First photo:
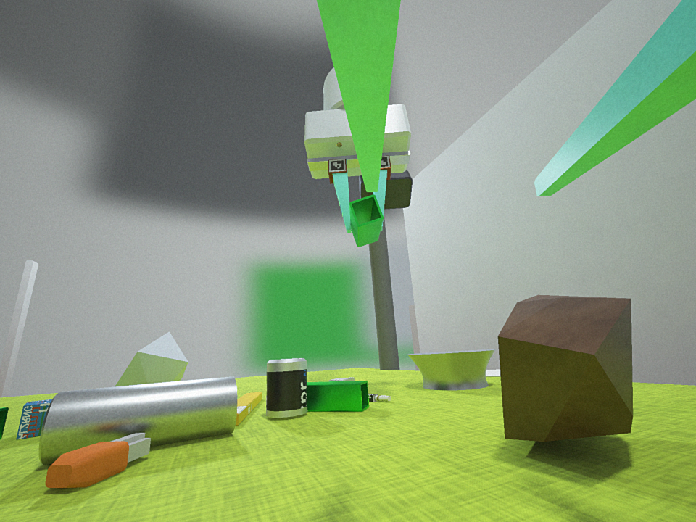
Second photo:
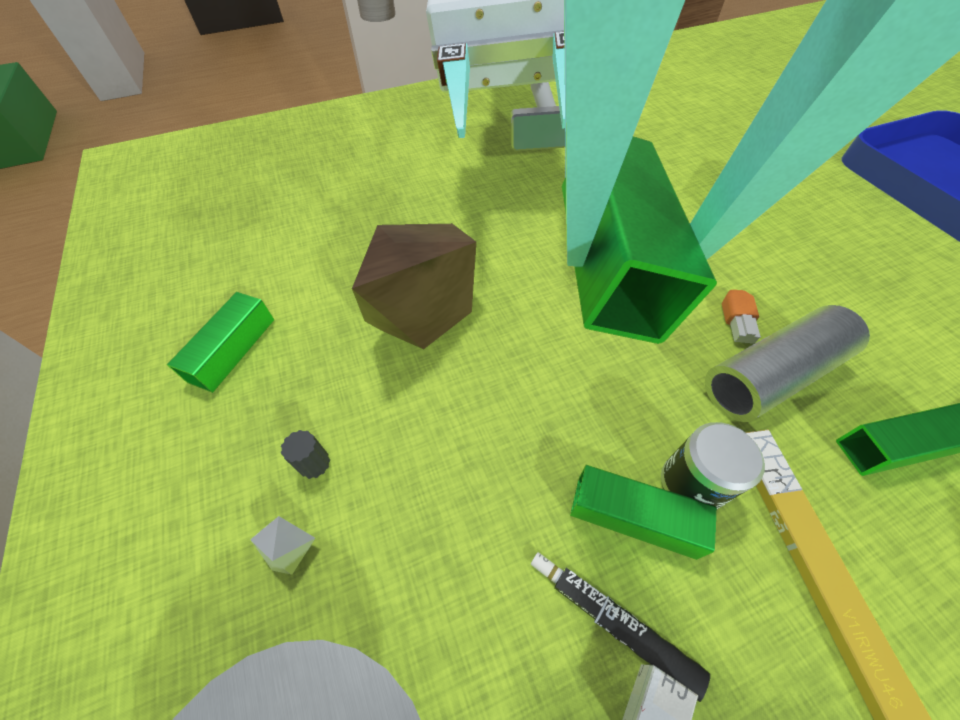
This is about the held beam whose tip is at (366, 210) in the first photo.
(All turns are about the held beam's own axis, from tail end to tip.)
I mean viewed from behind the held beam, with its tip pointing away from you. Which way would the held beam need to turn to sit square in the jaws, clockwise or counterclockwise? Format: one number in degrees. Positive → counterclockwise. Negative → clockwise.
+15
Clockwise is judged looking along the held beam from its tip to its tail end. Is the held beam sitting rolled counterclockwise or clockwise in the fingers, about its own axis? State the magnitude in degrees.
Counterclockwise, 15°
